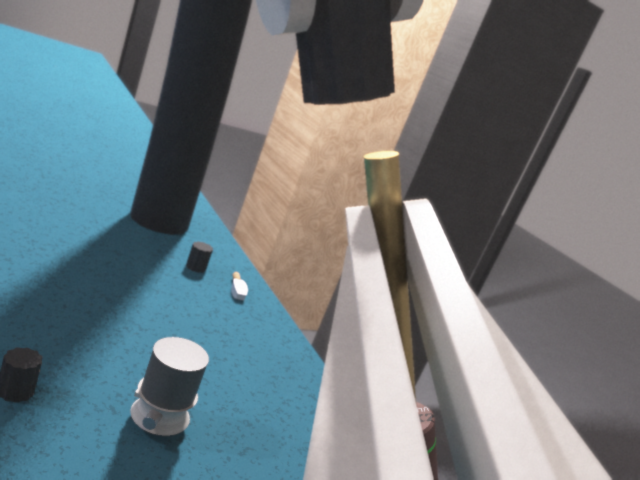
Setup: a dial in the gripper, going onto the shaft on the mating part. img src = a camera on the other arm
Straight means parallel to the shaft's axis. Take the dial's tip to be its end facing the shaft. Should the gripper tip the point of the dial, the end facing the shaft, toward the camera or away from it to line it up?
Toward the camera

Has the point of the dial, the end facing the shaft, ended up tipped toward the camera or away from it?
Away from it

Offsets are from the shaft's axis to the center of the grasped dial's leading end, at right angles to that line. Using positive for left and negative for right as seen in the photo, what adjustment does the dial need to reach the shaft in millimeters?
-5.3 mm

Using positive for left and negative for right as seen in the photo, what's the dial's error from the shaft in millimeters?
+5.3 mm

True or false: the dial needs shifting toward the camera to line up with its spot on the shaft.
True

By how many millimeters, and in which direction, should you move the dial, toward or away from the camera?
2.3 mm toward the camera
